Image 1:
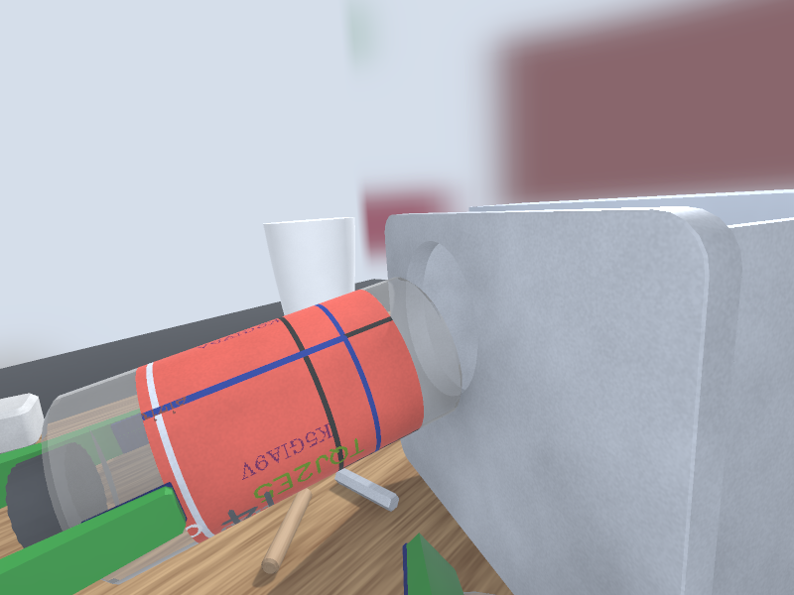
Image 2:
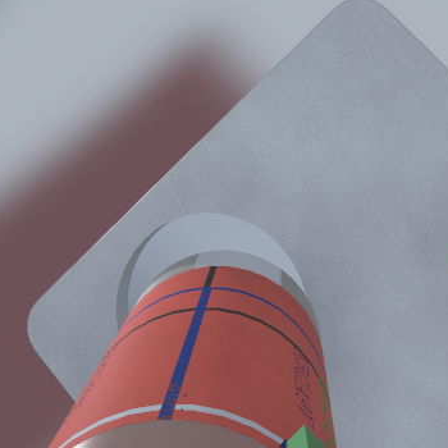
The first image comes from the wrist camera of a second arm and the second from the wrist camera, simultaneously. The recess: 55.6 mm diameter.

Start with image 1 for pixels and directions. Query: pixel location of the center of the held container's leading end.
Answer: (421, 343)
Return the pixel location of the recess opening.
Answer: (436, 318)
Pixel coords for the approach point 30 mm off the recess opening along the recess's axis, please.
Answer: (355, 332)
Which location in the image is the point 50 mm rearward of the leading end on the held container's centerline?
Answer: (287, 401)
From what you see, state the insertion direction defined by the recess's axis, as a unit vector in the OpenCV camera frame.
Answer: [0.93, -0.14, 0.35]
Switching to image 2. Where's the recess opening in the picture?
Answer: (209, 314)
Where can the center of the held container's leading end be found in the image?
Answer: (224, 344)
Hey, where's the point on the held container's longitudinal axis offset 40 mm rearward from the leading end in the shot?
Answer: (206, 428)
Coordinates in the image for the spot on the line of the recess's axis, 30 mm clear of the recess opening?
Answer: (171, 353)
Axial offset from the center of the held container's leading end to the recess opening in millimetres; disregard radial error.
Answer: 6.4 mm
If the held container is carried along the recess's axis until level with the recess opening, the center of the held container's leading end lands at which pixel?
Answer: (230, 336)
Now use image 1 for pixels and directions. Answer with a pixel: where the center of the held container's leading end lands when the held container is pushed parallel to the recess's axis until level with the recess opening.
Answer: (437, 340)
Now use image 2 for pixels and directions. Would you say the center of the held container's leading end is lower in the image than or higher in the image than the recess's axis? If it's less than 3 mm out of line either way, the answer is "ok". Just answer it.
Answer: Lower
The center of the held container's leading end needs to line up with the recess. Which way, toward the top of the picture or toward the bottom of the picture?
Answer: Up
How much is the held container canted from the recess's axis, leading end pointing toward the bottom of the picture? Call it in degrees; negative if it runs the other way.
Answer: -4
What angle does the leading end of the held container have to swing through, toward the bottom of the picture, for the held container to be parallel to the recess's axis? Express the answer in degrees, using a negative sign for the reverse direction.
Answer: 4
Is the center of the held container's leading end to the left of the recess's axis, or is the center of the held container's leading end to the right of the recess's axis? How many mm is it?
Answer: Right, 5.9 mm
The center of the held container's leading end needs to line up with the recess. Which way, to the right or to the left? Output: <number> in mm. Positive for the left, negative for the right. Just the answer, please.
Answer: 5.9
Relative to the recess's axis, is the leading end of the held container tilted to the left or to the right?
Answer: Left
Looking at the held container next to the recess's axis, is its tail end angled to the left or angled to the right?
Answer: Right
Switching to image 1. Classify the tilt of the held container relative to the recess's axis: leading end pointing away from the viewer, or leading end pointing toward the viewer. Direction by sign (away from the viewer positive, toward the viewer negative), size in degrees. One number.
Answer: 2
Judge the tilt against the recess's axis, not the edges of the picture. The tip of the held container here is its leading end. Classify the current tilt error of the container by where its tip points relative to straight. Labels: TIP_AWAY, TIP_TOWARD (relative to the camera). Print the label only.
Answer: TIP_AWAY
